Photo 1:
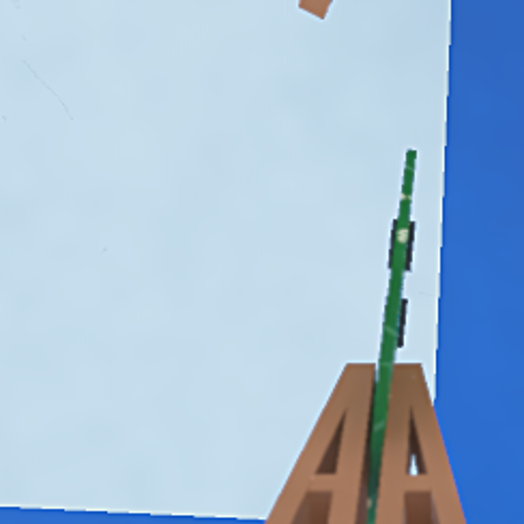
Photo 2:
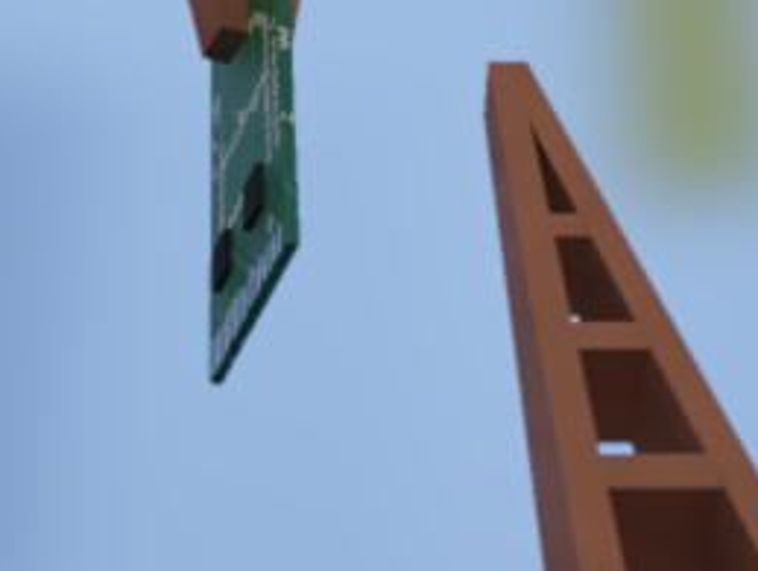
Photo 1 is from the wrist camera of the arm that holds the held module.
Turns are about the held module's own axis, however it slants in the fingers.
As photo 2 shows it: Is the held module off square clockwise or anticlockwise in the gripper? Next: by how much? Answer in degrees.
anticlockwise, 7°

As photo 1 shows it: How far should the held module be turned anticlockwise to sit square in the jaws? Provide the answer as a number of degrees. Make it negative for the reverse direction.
7
